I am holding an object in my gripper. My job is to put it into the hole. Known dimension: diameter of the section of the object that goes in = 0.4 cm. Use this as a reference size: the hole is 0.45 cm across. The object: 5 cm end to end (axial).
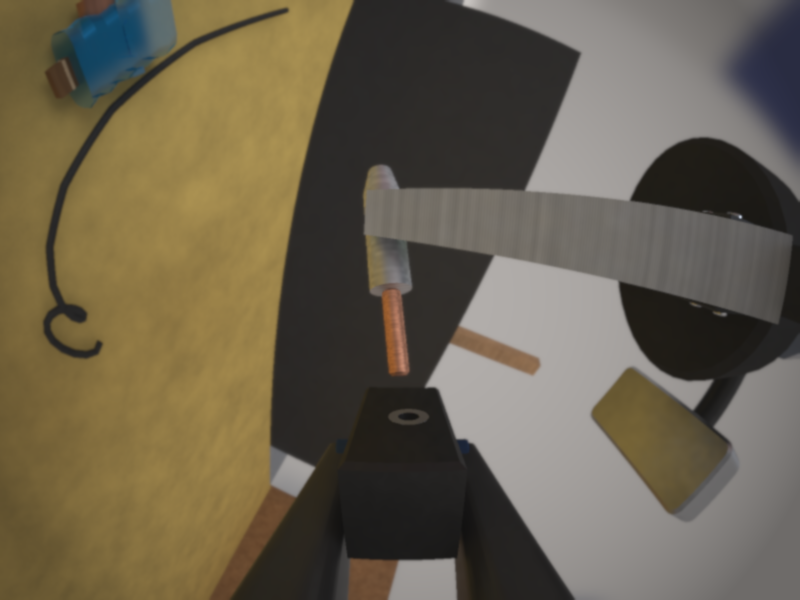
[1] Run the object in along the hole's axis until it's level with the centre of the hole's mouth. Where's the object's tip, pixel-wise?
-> (399, 416)
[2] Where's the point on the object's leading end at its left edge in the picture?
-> (392, 376)
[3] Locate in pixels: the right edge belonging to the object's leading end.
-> (406, 374)
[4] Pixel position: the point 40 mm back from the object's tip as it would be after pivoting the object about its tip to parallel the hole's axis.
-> (399, 176)
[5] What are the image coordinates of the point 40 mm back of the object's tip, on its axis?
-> (382, 202)
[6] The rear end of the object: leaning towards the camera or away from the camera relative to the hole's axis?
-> Away
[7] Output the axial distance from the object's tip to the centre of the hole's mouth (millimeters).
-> 9 mm
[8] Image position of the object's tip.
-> (399, 375)
